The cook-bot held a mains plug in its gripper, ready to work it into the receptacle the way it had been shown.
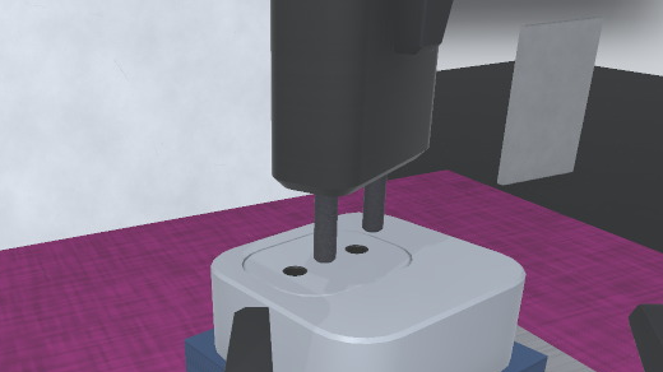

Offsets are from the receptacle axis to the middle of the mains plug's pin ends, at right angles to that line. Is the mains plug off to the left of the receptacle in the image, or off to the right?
It's off to the right.
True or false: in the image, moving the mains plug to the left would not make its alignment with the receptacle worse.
True
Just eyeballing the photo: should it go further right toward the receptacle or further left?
It should go further left.
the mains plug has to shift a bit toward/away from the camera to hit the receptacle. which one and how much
away, 16 mm
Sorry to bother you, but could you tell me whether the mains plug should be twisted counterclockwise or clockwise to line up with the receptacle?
Clockwise
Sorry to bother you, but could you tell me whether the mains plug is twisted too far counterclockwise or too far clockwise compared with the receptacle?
Counterclockwise
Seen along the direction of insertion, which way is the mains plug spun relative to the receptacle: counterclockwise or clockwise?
It's spun counterclockwise.
